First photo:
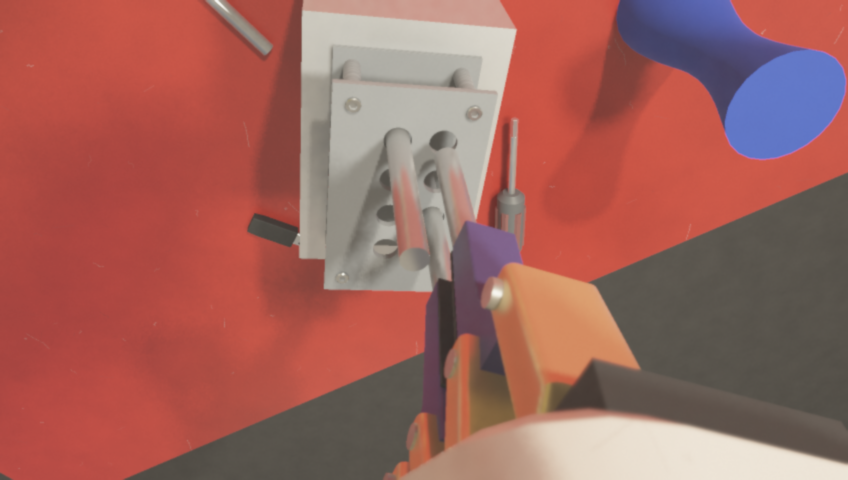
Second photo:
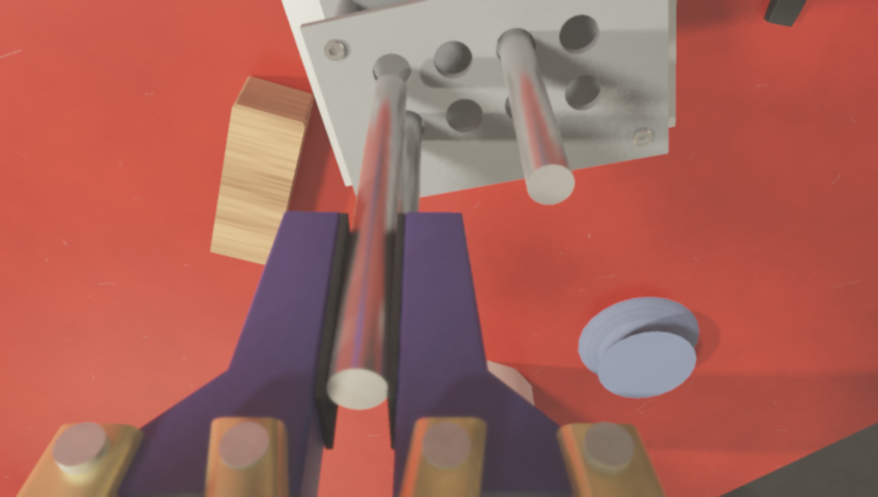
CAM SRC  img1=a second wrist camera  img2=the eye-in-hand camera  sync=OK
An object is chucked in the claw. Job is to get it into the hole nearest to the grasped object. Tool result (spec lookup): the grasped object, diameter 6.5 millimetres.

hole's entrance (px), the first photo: (443, 143)
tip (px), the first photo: (446, 158)
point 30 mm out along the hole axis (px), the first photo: (459, 206)
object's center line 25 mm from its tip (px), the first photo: (459, 213)
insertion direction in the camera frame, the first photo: [-0.10, -0.61, 0.78]
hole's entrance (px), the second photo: (392, 72)
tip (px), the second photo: (390, 90)
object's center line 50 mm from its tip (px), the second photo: (372, 251)
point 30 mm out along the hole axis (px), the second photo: (383, 145)
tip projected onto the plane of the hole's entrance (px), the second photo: (392, 73)
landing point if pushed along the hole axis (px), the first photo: (442, 143)
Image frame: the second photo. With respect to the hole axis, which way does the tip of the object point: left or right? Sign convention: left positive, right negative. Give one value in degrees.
0
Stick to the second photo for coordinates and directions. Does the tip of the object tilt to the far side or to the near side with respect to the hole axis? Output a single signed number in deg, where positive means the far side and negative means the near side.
0
